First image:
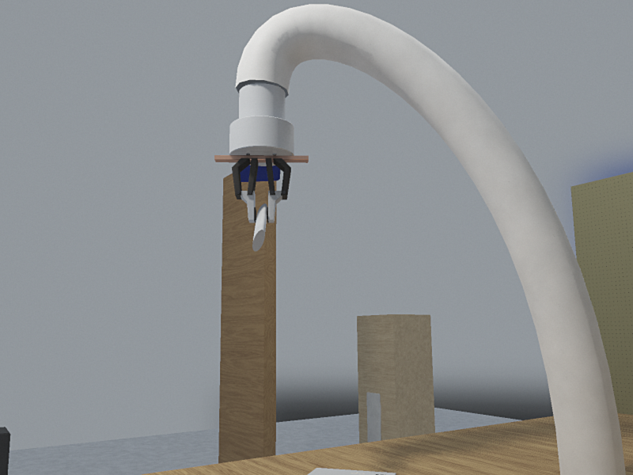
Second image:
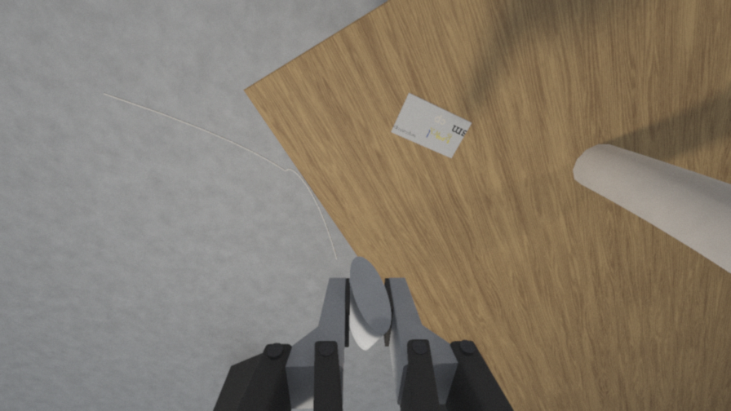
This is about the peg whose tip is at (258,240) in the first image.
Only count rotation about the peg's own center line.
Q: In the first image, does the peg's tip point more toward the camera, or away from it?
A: Toward

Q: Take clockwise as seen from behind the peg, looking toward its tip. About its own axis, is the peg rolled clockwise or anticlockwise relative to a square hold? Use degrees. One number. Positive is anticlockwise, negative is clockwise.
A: 20
